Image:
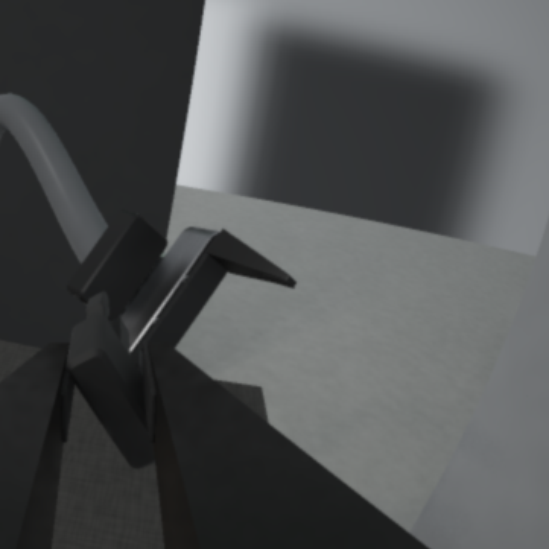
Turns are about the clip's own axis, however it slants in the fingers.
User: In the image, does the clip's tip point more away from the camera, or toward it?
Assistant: Away
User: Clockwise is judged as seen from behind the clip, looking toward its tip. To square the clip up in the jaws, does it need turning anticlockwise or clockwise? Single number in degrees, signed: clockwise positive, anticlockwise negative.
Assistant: 30
